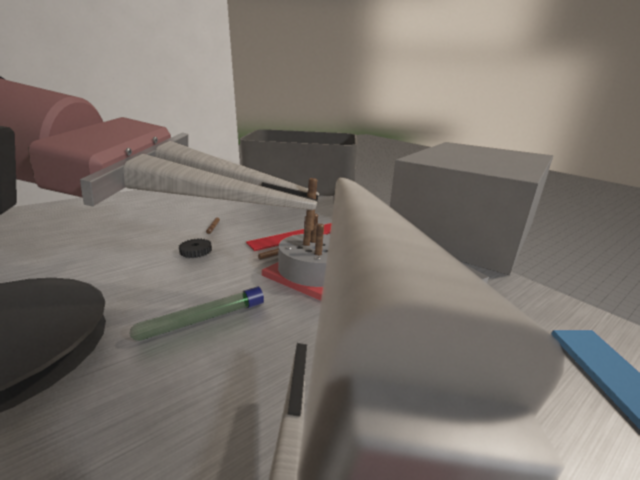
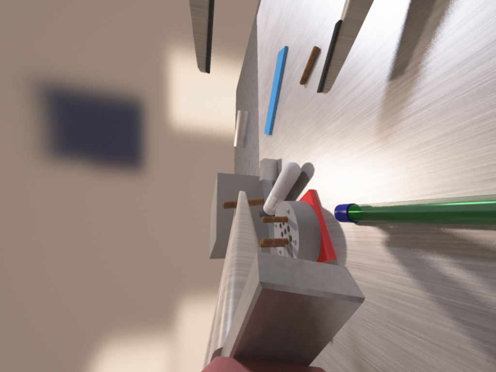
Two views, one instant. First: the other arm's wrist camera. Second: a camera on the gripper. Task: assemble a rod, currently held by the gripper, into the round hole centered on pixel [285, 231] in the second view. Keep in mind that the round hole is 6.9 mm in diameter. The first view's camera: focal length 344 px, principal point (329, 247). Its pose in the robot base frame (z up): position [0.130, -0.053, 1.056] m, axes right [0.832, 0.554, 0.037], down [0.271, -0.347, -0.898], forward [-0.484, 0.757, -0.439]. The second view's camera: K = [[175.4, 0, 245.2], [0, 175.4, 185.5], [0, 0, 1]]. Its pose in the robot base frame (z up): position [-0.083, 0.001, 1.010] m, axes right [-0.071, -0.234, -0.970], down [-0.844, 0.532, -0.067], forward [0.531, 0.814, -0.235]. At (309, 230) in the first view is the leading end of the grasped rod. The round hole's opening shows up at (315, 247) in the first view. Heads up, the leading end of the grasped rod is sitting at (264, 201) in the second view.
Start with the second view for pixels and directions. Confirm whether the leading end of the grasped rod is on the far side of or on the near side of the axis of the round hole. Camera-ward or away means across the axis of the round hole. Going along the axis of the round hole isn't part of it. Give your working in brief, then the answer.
The second view: tip at (264, 201), round hole at (285, 231)
The first view: tip at (309, 230), round hole at (315, 247)
Let g be the gap along the axis, d the offset away from the second view's camera, and s the offset downward in the second view
s ≈ -30.0 mm
In the second view it looks 16.8 mm out along the axis: 0.93 g + 0.37 d + 0.03 s = 16.8
In the first view it looks -5.7 mm across the axis (right is positive): 0.83 d - 0.56 s = -5.7
Solving: g = 29.8 mm, d = -27.1 mm
Answer: Near side

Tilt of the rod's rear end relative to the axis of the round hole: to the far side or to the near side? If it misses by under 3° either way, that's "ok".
Far side

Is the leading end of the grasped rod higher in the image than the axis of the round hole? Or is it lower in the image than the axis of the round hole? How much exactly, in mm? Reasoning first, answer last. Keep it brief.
Tip at (264, 201), round hole at (285, 231)
Gap along the axis ≈ 29.9 mm
Pushed straight in, it lands at (294, 201)
Its miss has a component of 30.2 px toward the top of the picture
Scale that way ≈ 1.01 px/mm
Offset = 30.2 / 1.01 = 29.9 mm
Answer: Higher, 29.9 mm
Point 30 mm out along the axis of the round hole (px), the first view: (317, 215)
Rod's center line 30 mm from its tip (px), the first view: (312, 189)
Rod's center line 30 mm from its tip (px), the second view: (231, 204)
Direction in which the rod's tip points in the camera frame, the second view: [0.99, -0.09, 0.11]
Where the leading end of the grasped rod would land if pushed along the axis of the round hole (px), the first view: (306, 266)

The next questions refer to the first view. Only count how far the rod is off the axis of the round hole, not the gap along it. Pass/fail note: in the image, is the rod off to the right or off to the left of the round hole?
Off to the left

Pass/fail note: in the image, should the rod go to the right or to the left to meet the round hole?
To the right

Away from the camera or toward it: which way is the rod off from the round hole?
toward

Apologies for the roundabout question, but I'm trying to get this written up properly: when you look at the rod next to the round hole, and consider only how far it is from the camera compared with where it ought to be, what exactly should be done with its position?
Move it farther from the camera
